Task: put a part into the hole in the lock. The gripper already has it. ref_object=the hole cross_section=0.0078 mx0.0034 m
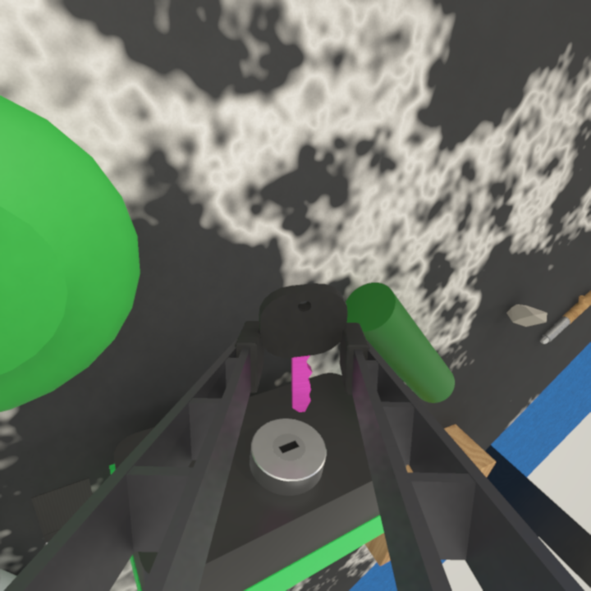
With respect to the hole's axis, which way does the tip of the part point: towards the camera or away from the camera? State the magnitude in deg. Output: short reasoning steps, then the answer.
Tip at [301, 408]
50 mm back along its center line: [303, 304]
If it were straight, that would be at [322, 291]
The difference has a component of 13.4 px towards the camera
At about 1.71 px/mm, that's 13.4 / 1.71 = 7.8 mm
Its back end leans asin(7.8 / 50) = 9° that way, so its tip points away from the camera
=> Away, 9°
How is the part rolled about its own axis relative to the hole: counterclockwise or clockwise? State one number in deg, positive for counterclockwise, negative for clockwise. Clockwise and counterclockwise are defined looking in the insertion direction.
-21
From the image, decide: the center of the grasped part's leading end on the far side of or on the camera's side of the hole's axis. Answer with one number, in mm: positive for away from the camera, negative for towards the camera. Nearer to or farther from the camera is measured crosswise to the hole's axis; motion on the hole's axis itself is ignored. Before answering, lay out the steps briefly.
Tip at [301, 408], hole at [289, 446]
Gap along the axis ≈ 21.7 mm
Pushed straight in, it lands at [294, 448]
Its miss has a component of 0.3 px towards the camera
Scale that way ≈ 2.08 px/mm
Offset = 0.3 / 2.08 = 0.1 mm
=> -0.1
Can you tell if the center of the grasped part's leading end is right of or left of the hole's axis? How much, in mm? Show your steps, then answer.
Tip at [301, 408], hole at [289, 446]
Gap along the axis ≈ 21.7 mm
Pushed straight in, it lands at [294, 448]
Its miss has a component of 5.7 px right
Scale that way ≈ 2.55 px/mm
Offset = 5.7 / 2.55 = 2.2 mm
=> Right, 2.2 mm
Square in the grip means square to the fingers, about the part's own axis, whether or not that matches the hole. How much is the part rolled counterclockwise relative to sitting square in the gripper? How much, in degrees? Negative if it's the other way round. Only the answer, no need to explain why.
10
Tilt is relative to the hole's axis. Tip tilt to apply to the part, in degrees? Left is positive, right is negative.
+6°
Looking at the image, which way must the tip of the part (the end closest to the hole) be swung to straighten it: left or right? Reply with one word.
left
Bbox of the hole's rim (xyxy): [278, 440, 299, 453]
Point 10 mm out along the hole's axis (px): [291, 429]
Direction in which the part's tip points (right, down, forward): [0.00, 0.78, 0.63]
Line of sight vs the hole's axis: 40°
